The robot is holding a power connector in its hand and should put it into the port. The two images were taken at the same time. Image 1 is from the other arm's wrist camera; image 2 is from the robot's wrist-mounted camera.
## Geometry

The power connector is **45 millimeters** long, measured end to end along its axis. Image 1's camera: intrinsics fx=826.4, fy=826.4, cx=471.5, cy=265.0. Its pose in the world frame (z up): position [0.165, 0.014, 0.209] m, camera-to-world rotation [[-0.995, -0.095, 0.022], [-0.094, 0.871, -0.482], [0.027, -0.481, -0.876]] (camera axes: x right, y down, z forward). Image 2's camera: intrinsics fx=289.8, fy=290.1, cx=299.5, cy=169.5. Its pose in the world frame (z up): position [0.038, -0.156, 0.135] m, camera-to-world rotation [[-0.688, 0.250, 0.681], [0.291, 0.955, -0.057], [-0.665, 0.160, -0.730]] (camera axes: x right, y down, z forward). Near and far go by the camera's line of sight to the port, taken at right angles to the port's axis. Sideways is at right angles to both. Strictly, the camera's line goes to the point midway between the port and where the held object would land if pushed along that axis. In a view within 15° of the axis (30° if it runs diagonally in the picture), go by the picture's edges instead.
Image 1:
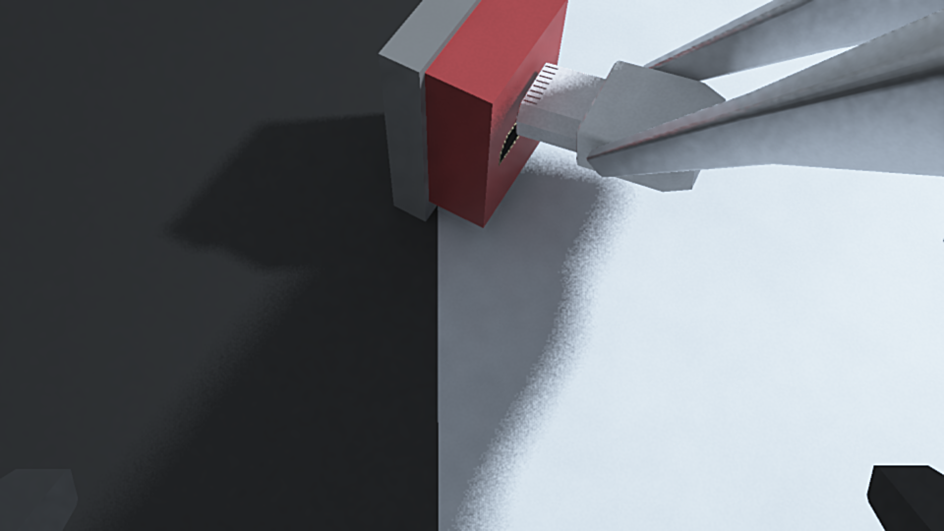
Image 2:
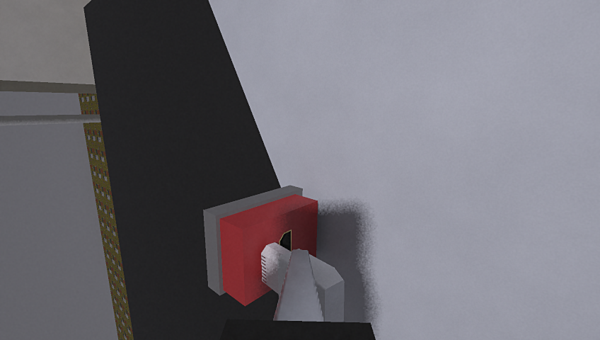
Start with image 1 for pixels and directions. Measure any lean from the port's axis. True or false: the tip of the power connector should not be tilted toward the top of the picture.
False
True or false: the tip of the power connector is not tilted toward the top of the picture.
True
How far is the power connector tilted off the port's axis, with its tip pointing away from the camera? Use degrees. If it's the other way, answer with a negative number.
+5
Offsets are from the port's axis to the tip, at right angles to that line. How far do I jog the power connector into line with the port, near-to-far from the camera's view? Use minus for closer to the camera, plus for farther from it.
+12 mm
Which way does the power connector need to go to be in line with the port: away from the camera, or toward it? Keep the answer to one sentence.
It needs to go away from the camera.
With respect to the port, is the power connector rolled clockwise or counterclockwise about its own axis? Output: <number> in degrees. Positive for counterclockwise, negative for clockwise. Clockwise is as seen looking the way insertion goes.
0
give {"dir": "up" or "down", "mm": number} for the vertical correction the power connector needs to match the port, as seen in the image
{"dir": "down", "mm": 9}
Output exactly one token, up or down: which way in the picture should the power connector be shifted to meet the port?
down
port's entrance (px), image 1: [519, 126]
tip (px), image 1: [533, 94]
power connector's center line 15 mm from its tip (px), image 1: [589, 110]
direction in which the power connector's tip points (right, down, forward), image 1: [-0.89, -0.33, 0.33]
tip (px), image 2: [268, 264]
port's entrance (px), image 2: [285, 251]
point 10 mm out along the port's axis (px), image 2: [299, 258]
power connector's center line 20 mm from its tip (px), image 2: [293, 281]
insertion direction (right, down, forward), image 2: [-0.75, -0.16, 0.65]
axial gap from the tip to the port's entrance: 3 mm
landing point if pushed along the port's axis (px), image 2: [264, 262]
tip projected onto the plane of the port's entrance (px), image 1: [524, 89]
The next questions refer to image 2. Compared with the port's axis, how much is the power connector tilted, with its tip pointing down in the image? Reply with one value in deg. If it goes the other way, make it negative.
-3
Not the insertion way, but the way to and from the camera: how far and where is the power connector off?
11 mm too close to the camera
